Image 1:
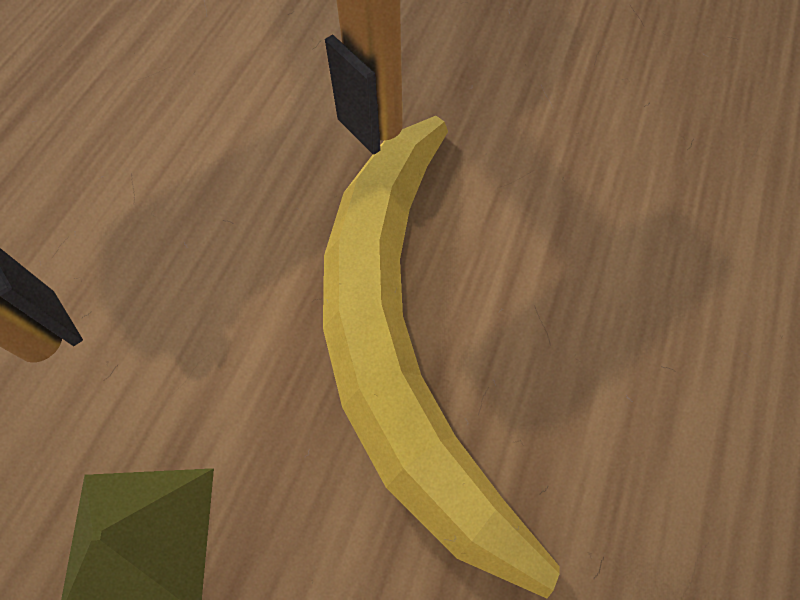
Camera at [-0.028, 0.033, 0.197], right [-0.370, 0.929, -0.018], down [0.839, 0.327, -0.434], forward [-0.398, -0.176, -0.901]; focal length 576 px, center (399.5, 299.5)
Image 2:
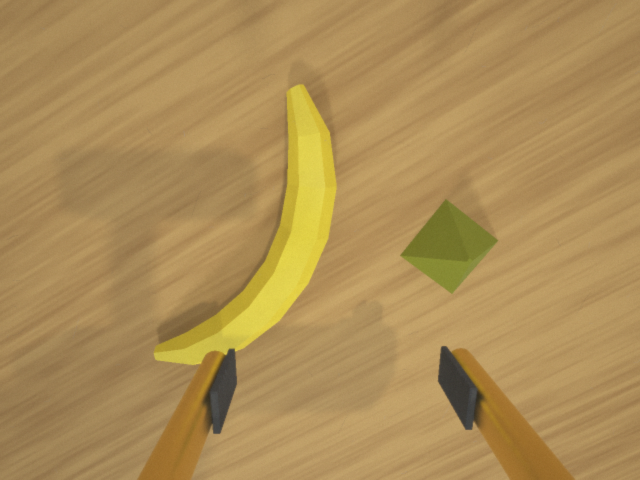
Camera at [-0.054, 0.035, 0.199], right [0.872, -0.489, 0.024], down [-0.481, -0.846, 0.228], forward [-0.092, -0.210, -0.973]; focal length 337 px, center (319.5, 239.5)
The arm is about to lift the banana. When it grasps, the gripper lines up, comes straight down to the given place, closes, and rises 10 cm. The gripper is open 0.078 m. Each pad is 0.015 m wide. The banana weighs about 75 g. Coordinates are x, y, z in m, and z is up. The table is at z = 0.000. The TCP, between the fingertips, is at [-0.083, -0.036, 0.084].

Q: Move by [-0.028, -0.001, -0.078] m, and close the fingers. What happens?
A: A finger hits the banana on the way in.

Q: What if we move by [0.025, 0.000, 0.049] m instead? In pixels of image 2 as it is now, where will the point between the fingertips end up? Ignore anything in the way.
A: [448, 440]

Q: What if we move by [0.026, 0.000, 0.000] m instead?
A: [398, 333]
